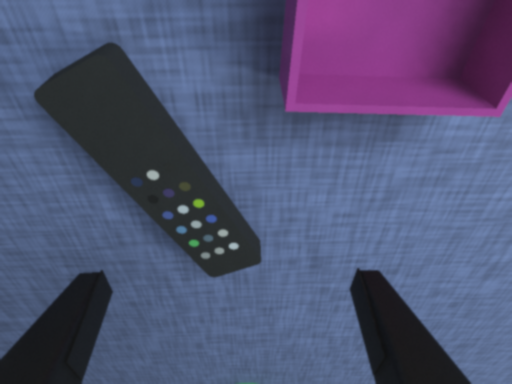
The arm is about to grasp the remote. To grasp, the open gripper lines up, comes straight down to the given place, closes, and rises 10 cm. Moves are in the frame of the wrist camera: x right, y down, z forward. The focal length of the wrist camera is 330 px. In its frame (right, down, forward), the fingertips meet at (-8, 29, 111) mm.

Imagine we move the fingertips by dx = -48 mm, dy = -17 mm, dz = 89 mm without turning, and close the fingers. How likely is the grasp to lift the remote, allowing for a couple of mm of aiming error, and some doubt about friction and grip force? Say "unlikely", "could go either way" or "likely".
unlikely

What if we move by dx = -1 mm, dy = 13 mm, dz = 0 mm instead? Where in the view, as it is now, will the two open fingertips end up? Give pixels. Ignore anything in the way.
(106, 319) and (350, 316)

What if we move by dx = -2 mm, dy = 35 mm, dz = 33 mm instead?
(139, 340) and (327, 337)

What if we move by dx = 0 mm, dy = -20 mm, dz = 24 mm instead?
(135, 216) and (335, 215)
